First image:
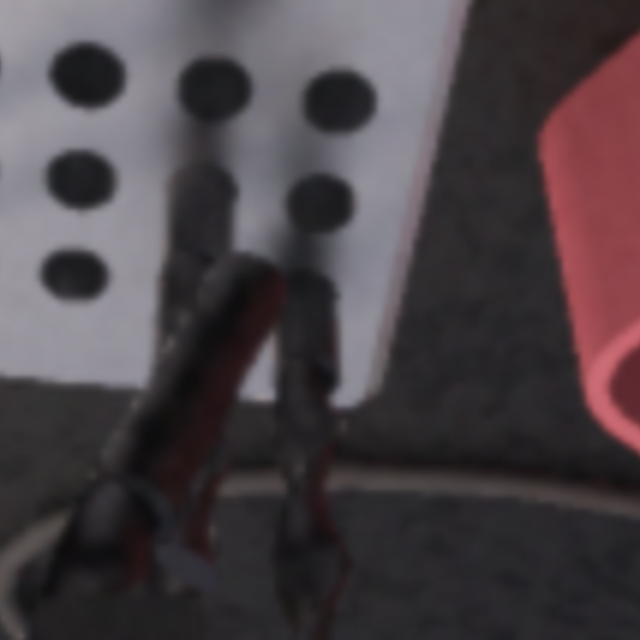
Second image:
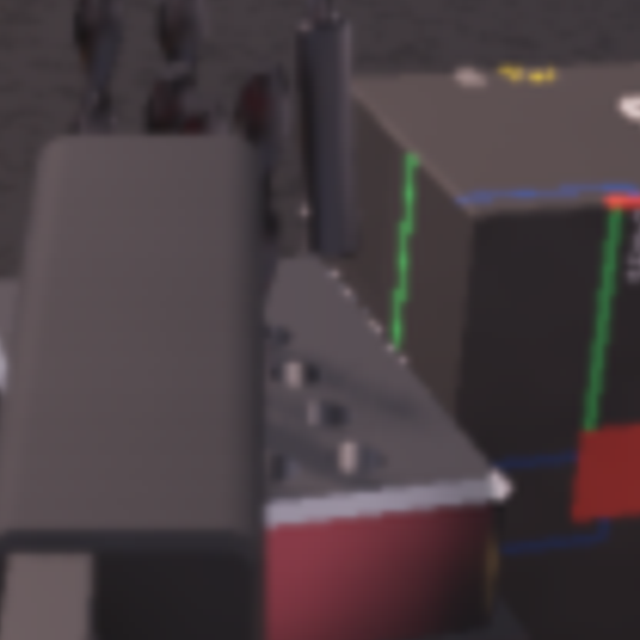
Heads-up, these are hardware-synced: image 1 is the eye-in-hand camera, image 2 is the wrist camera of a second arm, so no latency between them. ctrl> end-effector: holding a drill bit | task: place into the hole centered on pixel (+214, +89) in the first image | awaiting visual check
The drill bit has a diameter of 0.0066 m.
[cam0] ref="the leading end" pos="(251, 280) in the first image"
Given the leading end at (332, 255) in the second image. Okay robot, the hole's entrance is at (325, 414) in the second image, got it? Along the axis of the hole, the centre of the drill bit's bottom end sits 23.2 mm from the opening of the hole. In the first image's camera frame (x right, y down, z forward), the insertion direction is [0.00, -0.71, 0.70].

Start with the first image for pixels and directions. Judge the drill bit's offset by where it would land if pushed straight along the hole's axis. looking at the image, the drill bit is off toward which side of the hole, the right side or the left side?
the right side
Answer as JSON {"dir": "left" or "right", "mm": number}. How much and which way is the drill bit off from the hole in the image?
{"dir": "right", "mm": 3.3}
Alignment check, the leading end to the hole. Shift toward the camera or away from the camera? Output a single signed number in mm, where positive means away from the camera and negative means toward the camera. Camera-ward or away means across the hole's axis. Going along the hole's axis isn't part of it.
-2.5
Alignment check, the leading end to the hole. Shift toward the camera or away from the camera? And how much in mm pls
Toward, 2.5 mm
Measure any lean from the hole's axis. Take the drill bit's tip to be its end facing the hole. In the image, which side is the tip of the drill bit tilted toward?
Right
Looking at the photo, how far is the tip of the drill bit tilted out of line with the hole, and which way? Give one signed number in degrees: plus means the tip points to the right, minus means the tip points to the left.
18°
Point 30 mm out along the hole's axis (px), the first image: (208, 310)
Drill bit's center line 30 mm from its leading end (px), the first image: (113, 535)
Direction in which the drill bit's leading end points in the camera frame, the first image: [0.31, -0.66, 0.68]
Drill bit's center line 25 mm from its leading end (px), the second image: (322, 45)
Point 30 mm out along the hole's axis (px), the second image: (344, 190)
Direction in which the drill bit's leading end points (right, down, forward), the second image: [0.05, 1.00, 0.03]
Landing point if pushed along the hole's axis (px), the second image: (318, 429)
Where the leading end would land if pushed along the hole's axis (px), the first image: (251, 114)
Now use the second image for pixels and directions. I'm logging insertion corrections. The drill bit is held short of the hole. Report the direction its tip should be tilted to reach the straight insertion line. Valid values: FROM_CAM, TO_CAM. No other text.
FROM_CAM
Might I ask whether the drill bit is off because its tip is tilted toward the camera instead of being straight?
Yes
